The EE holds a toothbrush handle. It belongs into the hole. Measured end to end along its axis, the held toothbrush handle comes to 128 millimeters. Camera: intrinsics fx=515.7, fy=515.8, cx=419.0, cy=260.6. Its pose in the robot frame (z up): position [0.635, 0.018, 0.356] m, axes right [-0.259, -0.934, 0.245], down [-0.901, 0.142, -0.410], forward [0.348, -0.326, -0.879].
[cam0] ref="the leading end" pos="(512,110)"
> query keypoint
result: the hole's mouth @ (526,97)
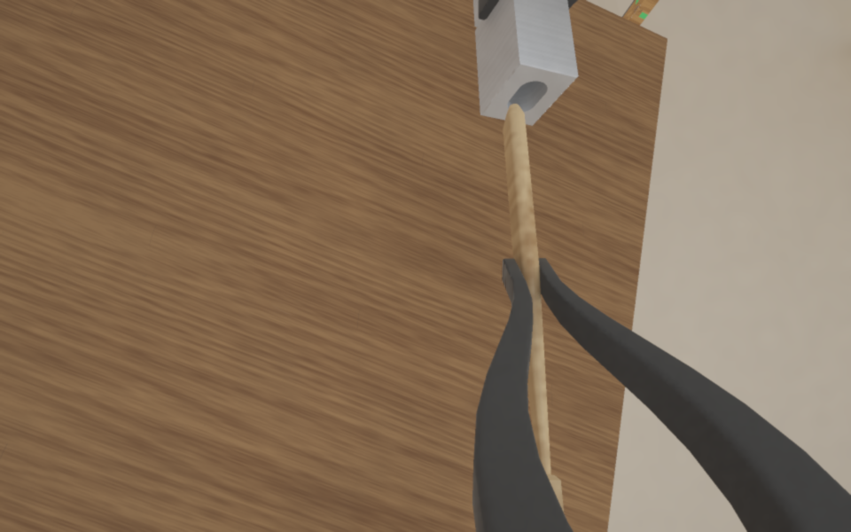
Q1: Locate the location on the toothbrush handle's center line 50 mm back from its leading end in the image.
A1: (526,266)
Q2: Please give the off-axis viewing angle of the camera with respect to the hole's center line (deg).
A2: 54 degrees
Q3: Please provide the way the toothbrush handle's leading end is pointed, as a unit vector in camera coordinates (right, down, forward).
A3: [-0.01, -0.94, 0.34]
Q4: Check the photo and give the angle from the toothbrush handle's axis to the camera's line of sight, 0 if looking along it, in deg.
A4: 55 degrees
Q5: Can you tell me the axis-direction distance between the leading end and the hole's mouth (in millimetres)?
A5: 8.5 mm
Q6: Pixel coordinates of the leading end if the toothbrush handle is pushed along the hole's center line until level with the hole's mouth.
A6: (510,87)
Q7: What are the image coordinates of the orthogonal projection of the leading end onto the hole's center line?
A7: (529,120)
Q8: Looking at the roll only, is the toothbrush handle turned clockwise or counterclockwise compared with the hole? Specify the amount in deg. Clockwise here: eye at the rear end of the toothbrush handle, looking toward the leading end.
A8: Counterclockwise, 15 degrees
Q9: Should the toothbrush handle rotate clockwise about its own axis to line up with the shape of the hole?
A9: Yes
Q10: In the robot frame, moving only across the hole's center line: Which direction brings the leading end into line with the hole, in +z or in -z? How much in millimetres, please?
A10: -z, 3.3 mm
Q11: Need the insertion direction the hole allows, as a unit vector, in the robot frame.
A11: [0.97, -0.23, 0.09]
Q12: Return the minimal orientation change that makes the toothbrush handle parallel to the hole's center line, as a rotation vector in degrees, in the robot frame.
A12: [0, 0, 0]
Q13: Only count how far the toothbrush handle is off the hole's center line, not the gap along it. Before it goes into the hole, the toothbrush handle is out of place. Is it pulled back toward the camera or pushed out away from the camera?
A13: Pulled back
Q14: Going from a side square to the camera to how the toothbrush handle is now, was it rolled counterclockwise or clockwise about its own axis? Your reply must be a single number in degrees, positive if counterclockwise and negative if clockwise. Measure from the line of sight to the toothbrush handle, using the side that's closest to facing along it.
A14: -17
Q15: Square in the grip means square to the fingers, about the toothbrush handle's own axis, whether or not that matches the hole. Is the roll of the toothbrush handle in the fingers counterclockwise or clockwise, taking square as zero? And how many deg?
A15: Clockwise, 4 degrees
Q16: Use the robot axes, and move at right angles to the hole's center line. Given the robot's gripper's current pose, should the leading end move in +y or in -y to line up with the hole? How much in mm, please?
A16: -y, 6.9 mm
